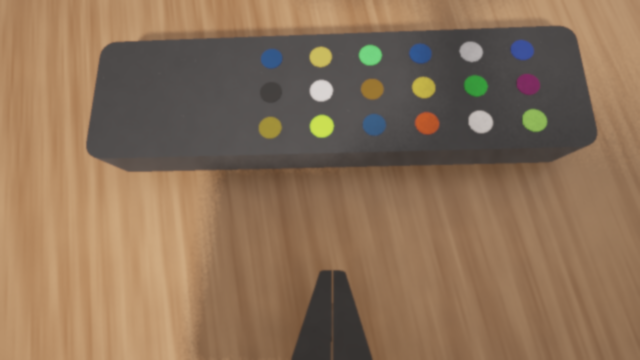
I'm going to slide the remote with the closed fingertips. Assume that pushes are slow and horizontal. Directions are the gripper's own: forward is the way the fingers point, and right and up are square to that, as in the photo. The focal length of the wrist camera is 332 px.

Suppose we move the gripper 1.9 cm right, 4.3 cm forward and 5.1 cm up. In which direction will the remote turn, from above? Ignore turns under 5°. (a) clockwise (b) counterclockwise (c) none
b

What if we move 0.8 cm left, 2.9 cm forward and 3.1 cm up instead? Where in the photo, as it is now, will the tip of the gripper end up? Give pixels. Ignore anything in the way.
[307, 141]
